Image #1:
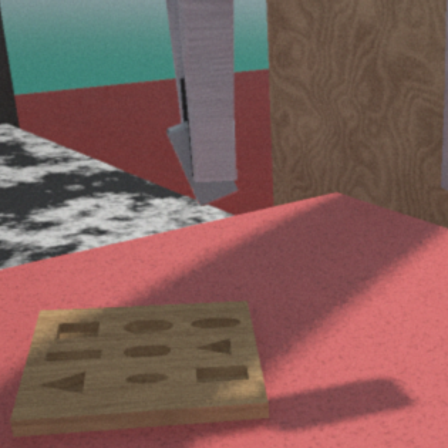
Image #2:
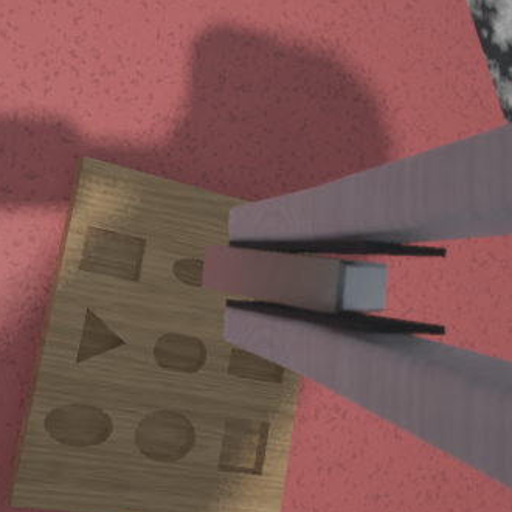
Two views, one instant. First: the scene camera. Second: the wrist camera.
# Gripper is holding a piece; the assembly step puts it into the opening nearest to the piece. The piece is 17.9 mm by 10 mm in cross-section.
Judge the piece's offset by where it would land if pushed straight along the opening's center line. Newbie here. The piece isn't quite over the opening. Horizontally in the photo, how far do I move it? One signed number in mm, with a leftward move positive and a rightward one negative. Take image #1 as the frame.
+3.6 mm
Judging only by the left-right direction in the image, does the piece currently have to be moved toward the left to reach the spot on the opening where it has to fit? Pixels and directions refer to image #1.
Yes
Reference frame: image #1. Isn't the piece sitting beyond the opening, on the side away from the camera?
Yes
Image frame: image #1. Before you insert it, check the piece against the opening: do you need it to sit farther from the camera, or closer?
Closer
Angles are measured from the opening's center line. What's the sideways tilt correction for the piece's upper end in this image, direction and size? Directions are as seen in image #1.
Right, 20°
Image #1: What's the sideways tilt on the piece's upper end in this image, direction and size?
Left, 20°
